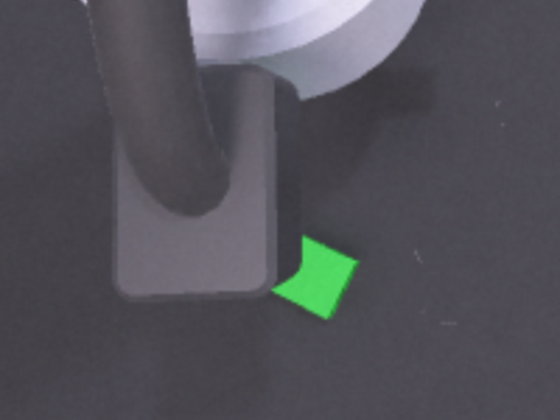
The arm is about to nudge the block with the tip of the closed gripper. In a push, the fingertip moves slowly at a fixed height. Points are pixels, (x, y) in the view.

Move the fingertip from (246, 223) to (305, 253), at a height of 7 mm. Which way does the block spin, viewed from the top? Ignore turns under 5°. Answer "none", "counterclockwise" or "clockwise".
clockwise
